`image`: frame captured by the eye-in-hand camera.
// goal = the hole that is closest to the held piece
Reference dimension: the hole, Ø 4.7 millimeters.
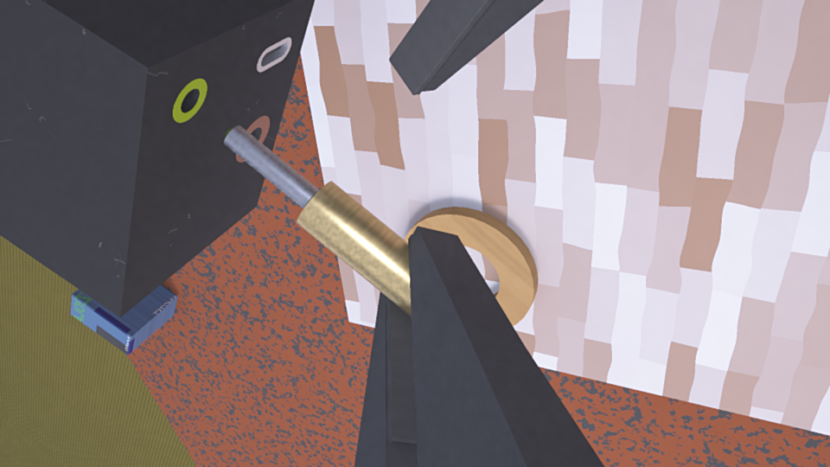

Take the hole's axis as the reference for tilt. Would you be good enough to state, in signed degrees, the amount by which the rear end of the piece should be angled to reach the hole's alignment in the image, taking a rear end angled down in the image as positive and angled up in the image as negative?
-6.6°

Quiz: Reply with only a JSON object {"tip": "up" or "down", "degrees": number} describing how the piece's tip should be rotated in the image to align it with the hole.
{"tip": "down", "degrees": 6.6}

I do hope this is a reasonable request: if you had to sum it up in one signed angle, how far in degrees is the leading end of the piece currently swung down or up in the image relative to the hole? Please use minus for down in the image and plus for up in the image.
+6.6°

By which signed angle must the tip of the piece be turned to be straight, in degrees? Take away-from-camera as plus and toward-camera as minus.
+4.5°

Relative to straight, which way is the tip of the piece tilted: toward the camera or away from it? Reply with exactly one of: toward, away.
toward

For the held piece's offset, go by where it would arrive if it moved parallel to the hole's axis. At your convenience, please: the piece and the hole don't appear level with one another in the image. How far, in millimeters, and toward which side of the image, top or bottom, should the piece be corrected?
Toward the top, 0.9 mm

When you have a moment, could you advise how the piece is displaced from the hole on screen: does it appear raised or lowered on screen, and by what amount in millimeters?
Lowered, 0.9 mm

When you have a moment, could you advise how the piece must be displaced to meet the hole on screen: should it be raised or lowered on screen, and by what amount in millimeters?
Raised, 0.9 mm

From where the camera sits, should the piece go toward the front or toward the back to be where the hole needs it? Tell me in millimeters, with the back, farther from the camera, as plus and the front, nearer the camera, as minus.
+1.0 mm

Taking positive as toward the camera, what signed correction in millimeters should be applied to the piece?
-1.0 mm

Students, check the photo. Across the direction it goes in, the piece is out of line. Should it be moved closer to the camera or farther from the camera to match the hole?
Farther
